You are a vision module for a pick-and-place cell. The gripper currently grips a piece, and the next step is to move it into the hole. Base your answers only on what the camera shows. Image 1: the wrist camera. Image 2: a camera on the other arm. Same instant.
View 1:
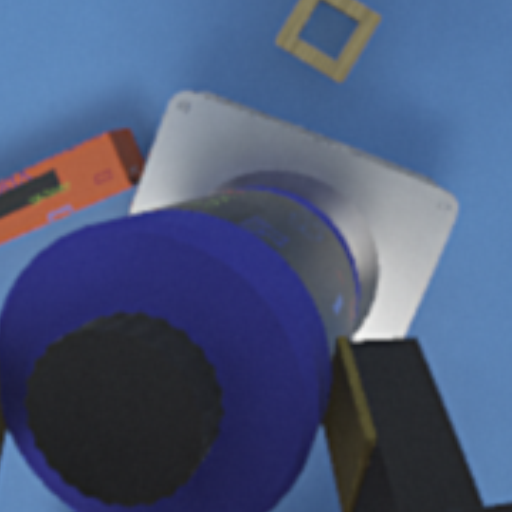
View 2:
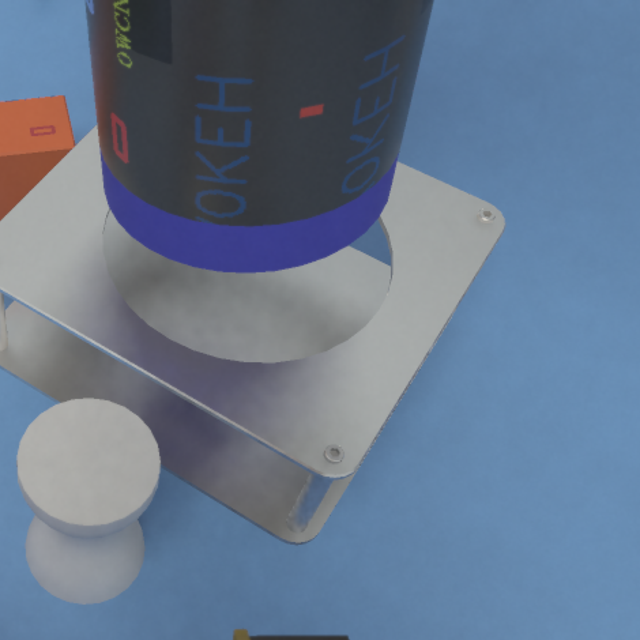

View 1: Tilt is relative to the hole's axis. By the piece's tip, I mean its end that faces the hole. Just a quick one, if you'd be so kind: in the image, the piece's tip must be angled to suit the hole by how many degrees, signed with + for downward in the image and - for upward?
-4°

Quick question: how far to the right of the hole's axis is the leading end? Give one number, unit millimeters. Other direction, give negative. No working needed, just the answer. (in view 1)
-4

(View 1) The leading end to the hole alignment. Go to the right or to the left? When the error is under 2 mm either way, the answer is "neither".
right

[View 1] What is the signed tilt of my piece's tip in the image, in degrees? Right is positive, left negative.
7°

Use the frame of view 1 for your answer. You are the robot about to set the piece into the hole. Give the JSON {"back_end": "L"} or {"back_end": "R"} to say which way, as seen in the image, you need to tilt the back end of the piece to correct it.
{"back_end": "R"}

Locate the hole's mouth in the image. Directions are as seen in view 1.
(274, 274)

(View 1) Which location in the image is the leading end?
(257, 288)

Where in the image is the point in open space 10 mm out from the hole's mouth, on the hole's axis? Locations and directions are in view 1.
(272, 282)

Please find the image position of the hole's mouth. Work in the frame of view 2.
(246, 242)

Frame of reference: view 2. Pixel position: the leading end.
(243, 178)

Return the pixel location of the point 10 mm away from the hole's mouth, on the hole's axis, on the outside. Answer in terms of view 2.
(254, 213)

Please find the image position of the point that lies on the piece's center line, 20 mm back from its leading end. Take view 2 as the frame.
(248, 101)

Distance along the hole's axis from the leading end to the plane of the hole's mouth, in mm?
20 mm

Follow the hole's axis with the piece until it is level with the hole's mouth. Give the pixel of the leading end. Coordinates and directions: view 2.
(230, 237)

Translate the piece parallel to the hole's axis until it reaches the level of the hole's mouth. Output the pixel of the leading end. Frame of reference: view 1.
(262, 272)

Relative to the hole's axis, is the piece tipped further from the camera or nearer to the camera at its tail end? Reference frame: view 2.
further

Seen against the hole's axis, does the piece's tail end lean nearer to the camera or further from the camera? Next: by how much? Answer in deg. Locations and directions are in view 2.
4° further
